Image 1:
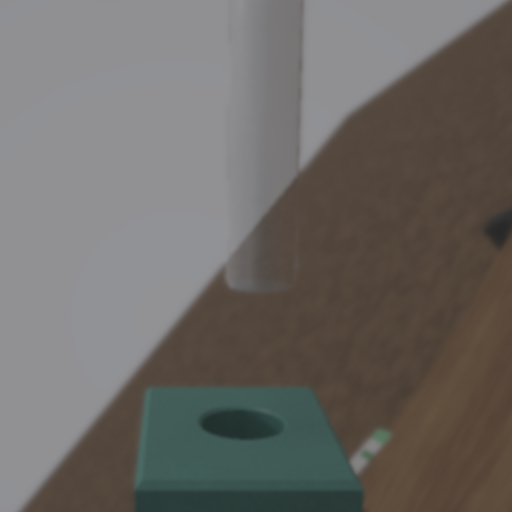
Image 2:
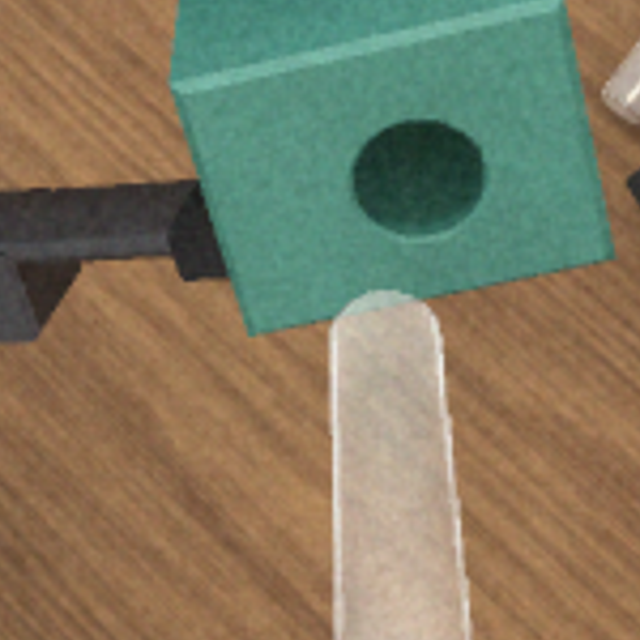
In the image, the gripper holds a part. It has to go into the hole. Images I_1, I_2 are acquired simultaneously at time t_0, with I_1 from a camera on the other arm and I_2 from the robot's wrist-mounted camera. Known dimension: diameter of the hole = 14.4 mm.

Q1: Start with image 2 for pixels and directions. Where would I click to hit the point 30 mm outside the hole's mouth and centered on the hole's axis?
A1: (434, 332)
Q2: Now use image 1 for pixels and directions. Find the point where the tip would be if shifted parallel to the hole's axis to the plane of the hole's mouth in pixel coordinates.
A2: (256, 433)
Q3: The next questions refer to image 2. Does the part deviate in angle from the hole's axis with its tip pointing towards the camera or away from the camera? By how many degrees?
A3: Away, 1°
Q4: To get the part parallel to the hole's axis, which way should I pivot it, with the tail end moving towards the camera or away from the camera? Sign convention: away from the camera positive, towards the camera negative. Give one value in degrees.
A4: +1
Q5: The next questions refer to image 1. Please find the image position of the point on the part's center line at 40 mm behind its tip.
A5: (265, 17)
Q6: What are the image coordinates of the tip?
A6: (261, 285)
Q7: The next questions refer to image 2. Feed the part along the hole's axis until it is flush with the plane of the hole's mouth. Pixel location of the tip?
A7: (376, 207)
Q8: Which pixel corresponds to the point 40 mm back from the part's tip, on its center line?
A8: (400, 591)
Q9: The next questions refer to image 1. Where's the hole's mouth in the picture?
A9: (242, 421)
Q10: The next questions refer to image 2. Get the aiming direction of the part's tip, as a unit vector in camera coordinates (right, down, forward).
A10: [0.00, -0.52, 0.85]
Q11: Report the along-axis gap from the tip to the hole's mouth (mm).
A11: 25.2 mm
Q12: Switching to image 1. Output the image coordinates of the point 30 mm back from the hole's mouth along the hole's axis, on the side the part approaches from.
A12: (246, 250)
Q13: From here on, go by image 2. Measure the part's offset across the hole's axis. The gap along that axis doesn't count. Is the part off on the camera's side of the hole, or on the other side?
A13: the other side
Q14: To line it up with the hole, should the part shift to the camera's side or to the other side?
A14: the camera's side
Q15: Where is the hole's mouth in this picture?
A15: (419, 182)
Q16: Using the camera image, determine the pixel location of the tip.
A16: (384, 332)
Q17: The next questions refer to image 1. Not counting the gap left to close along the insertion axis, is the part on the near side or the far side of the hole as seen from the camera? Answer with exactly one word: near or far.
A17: near
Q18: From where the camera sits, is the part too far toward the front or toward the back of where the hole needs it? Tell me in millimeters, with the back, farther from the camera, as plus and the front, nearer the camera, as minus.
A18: -5.0 mm
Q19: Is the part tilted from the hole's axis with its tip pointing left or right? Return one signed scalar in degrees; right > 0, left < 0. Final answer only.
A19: +1
